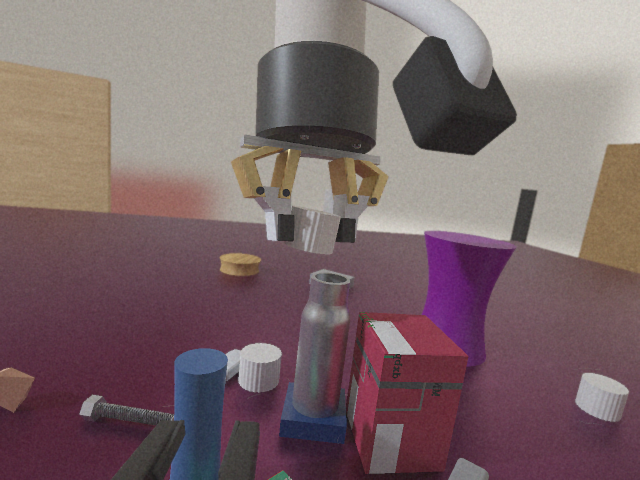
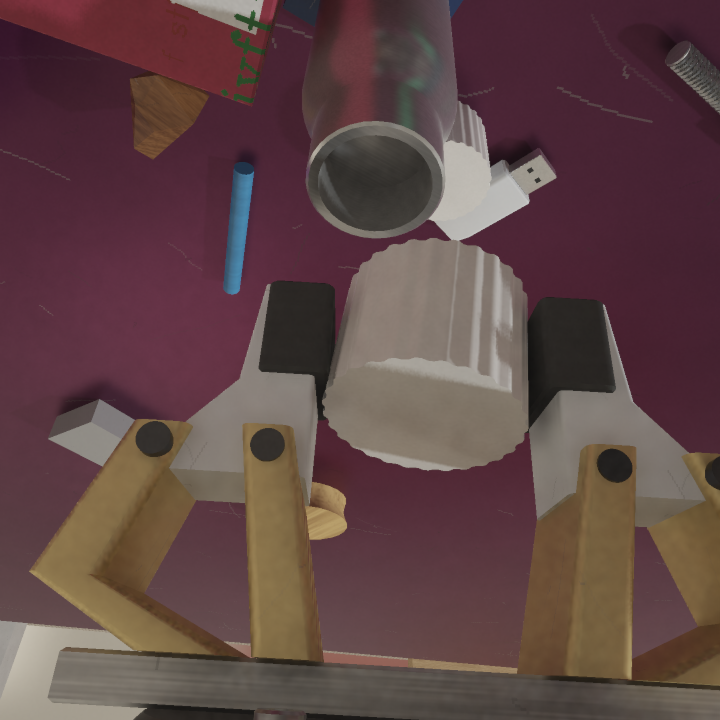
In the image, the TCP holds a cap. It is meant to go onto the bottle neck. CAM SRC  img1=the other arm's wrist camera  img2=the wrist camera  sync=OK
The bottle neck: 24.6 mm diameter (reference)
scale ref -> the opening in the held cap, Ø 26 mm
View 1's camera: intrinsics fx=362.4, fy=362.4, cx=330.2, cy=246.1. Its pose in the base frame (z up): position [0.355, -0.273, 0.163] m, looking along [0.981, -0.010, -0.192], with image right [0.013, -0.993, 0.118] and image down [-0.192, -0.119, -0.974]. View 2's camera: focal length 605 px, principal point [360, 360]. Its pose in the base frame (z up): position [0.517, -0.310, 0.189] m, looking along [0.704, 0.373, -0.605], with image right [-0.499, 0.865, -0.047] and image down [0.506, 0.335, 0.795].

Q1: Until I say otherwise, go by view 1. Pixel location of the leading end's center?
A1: [308, 247]
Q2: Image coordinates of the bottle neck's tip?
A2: [330, 277]
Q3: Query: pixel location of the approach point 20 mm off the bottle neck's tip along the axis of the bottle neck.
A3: [334, 246]
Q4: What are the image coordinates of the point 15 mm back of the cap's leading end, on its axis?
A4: [313, 224]
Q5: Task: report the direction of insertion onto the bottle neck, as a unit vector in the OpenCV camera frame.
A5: [-0.12, 0.97, 0.19]
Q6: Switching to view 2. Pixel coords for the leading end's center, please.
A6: [435, 306]
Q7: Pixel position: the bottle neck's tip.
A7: [375, 186]
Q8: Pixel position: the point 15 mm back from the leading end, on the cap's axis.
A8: [427, 374]
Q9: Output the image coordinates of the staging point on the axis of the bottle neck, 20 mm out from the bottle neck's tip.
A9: [371, 266]
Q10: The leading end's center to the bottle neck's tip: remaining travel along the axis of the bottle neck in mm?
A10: 16.4 mm
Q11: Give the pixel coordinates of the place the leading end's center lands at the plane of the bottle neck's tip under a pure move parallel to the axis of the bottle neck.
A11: [433, 243]
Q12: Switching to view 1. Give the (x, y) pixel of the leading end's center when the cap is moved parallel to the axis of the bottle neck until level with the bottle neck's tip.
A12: [305, 272]
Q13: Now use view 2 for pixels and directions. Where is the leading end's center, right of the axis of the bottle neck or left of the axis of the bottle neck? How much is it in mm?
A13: Right, 10.7 mm
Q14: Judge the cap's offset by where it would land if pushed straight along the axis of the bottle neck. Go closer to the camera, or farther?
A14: Closer.
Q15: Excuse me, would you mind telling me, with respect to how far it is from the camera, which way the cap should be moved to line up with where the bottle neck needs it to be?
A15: Nearer the camera
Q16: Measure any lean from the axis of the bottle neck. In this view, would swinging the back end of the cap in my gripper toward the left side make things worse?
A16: Yes
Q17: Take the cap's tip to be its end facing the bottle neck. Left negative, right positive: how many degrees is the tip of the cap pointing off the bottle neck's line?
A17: 7°
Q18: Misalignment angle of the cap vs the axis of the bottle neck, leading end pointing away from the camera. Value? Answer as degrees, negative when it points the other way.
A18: 1
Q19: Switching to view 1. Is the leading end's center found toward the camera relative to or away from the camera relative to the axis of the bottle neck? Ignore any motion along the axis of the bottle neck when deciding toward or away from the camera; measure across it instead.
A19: Away
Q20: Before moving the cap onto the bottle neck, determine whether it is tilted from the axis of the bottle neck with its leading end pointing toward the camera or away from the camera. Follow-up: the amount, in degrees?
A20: Toward, 3 deg
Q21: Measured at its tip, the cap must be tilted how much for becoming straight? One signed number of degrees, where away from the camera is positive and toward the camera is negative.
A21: +3°
